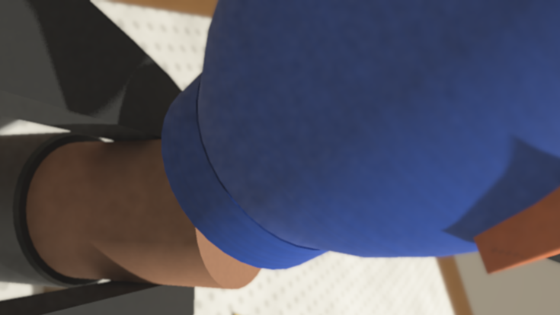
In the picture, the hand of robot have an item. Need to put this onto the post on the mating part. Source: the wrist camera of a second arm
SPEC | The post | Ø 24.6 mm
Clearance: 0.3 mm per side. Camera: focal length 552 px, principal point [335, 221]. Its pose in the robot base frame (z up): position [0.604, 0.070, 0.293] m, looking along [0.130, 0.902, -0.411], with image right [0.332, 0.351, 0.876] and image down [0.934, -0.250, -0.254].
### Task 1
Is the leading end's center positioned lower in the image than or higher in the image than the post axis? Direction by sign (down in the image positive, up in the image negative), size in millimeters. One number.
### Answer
-6.3
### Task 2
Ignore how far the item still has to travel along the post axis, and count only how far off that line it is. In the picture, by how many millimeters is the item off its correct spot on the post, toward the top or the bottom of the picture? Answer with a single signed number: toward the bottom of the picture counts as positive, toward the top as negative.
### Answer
-6.3 mm
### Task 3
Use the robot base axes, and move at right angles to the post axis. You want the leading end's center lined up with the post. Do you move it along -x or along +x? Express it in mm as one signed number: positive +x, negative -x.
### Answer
+7.5
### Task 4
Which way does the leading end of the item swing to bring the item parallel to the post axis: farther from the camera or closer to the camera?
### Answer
Closer
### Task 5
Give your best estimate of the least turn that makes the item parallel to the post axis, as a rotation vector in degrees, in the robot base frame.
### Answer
[-14, 27, 4]
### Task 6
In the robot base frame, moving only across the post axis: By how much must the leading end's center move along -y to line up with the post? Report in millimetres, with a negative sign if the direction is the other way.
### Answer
-6.8
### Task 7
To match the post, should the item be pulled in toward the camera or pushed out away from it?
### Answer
Pushed out
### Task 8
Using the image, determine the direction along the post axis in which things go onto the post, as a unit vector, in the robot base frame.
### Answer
[-0.29, 0.00, -0.96]
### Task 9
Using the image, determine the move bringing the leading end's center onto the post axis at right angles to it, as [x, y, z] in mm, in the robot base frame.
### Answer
[7.5, 6.8, -2.2]
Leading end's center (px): [255, 172]
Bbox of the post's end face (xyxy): [195, 136, 274, 289]
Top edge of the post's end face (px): [239, 137]
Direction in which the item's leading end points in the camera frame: [-0.68, 0.36, 0.64]
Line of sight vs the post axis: 59 degrees
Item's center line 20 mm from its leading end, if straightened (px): [392, 170]
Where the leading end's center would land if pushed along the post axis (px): [210, 172]
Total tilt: 31 degrees
